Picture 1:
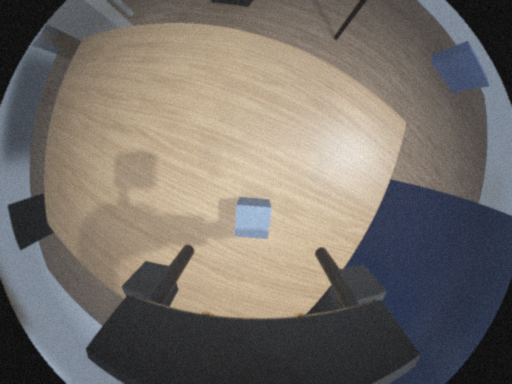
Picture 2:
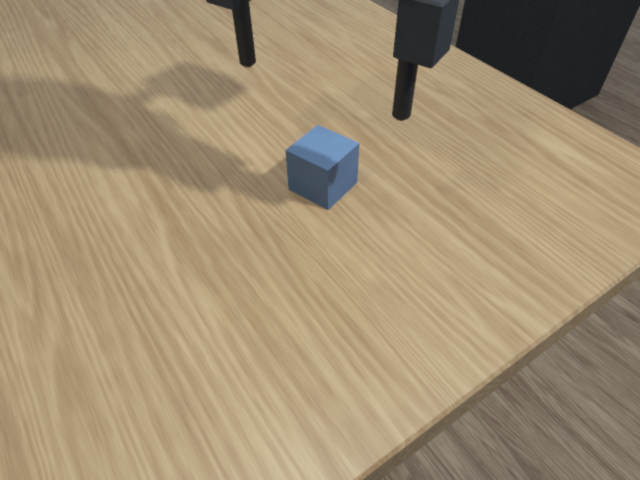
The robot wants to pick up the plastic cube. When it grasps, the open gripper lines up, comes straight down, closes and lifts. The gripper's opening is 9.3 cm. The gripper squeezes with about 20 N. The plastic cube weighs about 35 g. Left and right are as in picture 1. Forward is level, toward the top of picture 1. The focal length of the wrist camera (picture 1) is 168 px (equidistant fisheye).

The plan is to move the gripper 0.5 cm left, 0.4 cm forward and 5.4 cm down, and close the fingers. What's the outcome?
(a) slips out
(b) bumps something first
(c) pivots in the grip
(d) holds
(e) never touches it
d

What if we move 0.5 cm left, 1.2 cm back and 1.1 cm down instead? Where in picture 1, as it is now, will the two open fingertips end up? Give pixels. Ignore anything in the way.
(195, 253) and (302, 256)

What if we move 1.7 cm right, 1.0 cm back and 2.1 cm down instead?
(221, 248) and (322, 248)

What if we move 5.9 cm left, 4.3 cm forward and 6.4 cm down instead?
(164, 182) and (243, 183)

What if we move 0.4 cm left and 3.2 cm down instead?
(201, 232) and (299, 234)

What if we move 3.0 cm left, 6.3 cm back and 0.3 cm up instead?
(178, 300) and (273, 308)

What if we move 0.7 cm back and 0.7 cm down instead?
(199, 252) and (310, 254)

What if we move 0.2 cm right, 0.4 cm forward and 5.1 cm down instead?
(212, 221) and (301, 223)
